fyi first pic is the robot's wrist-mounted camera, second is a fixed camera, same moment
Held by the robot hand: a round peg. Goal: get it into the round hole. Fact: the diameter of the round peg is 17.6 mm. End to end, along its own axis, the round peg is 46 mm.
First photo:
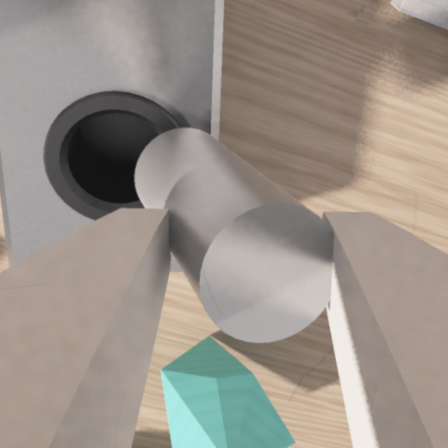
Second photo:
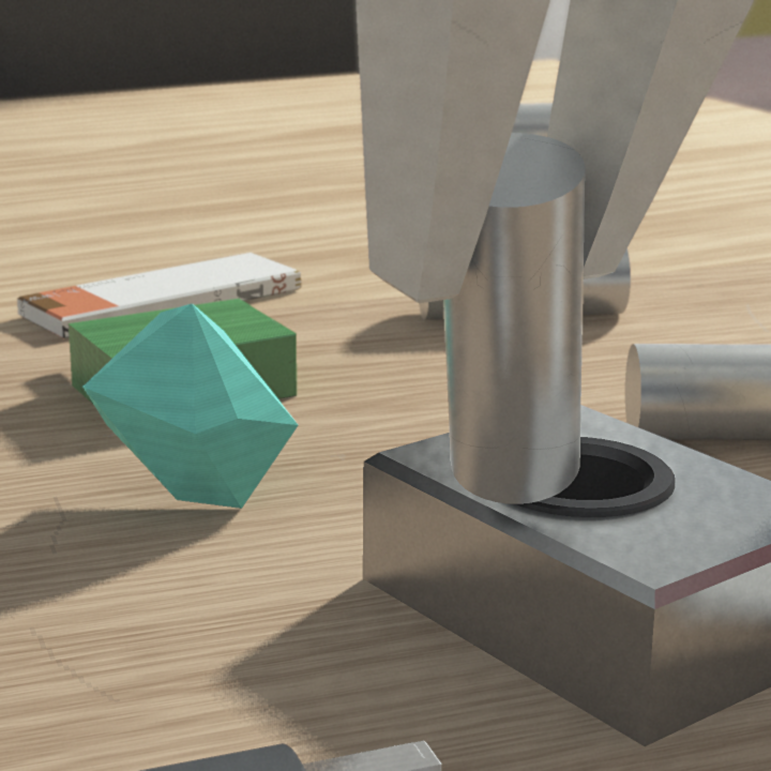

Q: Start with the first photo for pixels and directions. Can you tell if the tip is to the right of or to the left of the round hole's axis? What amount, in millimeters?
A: Right, 12 mm
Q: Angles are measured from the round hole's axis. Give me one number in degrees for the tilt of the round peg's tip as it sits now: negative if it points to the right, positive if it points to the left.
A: +12°
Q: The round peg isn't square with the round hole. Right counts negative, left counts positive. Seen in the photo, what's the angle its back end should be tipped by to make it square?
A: 12°
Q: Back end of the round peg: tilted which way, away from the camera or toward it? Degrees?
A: Toward the camera, 13°
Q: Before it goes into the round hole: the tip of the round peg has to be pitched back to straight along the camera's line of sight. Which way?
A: Toward the lens
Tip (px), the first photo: (183, 176)
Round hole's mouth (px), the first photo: (117, 163)
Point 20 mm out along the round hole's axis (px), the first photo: (104, 217)
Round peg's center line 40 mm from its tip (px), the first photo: (256, 257)
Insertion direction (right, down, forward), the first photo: [-0.06, -0.46, 0.89]
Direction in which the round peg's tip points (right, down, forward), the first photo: [-0.31, -0.26, 0.91]
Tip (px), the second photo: (515, 461)
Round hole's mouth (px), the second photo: (579, 470)
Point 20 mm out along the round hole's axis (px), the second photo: (586, 336)
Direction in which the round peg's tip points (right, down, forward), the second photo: [0.06, 0.79, 0.61]
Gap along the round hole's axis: 4 mm
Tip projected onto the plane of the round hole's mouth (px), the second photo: (514, 490)
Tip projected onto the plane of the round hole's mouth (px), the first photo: (184, 165)
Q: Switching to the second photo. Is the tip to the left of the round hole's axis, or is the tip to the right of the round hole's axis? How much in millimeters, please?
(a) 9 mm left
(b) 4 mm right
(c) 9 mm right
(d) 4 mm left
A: a
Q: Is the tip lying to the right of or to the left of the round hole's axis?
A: Left
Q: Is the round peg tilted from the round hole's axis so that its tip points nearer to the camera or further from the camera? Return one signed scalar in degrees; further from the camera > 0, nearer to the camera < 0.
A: 18
